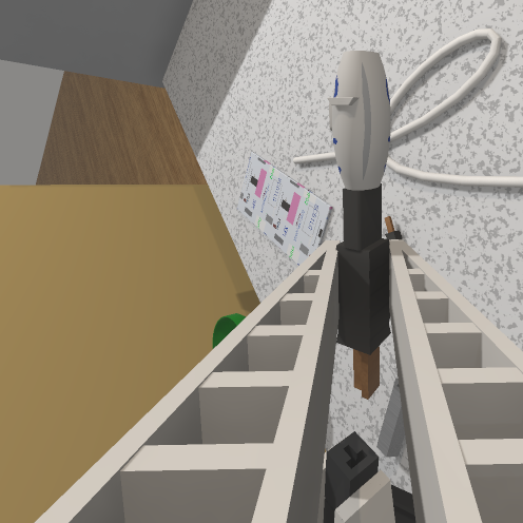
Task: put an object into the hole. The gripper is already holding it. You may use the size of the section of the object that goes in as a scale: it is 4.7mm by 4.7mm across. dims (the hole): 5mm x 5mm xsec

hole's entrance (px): x=352, y=454
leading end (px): x=364, y=389
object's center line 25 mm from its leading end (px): x=363, y=279
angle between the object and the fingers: 90.0 deg
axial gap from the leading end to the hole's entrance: 21 mm
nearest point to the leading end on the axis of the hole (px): x=357, y=378
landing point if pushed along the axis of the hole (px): x=359, y=467
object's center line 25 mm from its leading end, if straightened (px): x=371, y=283

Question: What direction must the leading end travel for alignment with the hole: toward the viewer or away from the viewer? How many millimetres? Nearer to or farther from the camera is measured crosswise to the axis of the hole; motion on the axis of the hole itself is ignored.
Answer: 3 mm away

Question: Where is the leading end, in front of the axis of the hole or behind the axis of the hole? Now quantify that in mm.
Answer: 3 mm in front

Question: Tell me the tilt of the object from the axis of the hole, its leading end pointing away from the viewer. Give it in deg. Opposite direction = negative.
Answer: -3.9

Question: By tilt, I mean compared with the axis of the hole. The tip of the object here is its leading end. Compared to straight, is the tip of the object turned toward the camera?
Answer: Yes

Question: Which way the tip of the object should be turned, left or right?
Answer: It should be turned to the left.

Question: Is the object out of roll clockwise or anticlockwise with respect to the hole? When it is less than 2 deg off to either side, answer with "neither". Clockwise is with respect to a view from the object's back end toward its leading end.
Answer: anticlockwise
